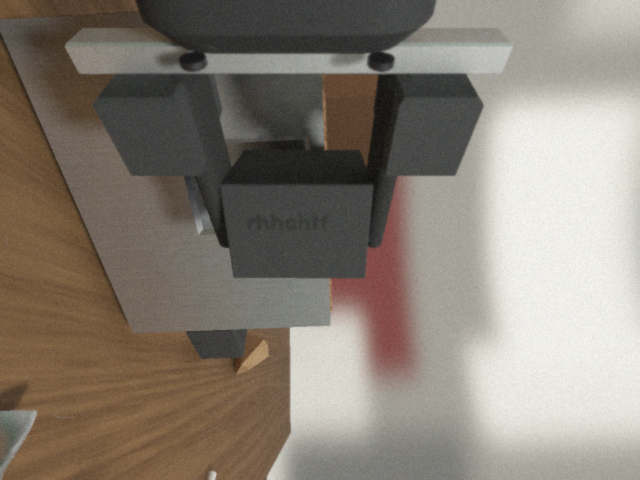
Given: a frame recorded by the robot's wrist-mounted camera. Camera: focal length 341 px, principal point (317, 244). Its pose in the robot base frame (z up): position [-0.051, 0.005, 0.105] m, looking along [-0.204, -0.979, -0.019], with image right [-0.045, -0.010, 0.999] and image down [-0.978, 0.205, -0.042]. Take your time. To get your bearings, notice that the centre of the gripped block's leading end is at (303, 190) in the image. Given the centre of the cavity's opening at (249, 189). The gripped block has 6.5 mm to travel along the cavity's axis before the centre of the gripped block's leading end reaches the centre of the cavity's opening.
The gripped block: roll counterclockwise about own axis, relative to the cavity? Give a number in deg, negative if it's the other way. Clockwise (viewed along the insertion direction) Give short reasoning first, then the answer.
Across its leading end, its midline runs from (249, 190) to (357, 190)
Matched to the cavity, that would run from (249, 192) to (357, 187)
So it's rolled about 3° clockwise
So: -3
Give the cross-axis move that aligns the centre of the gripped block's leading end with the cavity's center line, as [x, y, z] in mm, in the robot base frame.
[-1.0, -0.4, -21.1]
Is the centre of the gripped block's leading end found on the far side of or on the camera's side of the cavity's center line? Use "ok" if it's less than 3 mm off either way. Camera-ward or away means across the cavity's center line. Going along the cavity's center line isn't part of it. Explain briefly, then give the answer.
Leading end at (303, 190), cavity at (249, 189)
Gap along the axis ≈ 6.5 mm
Pushed straight in, it lands at (303, 183)
Its miss has a component of 20.4 px towards the camera
Scale that way ≈ 2.41 px/mm
Offset = 20.4 / 2.41 = 8.5 mm
So: Camera's side
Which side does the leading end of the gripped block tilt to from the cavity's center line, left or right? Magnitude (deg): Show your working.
Leading end at (303, 190)
30 mm back along its center line: (298, 227)
If it were straight, that would be at (299, 227)
The difference has a component of 1.0 px left
At about 3.39 px/mm, that's 1.0 / 3.39 = 0.3 mm
Its back end leans asin(0.3 / 30) = 1° that way, so its leading end points right
So: Right, 1°
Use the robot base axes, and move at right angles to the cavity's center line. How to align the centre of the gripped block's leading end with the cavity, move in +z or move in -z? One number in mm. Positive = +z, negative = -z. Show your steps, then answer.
Move right ≈ -19.4 mm, along [-0.33, -0.11, 0.94]
Move away from the camera ≈ 8.5 mm, along [-0.89, -0.30, -0.35]
z: -19.4 × 0.94 + 8.5 × -0.35 = -21.2 mm
So: -21.2
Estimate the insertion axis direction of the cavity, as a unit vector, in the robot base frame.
[0.32, -0.95, 0.00]
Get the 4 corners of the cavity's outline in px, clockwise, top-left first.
(181, 146), (304, 140), (310, 226), (202, 231)
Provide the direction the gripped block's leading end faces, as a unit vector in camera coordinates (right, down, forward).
[0.00, -0.50, 0.86]
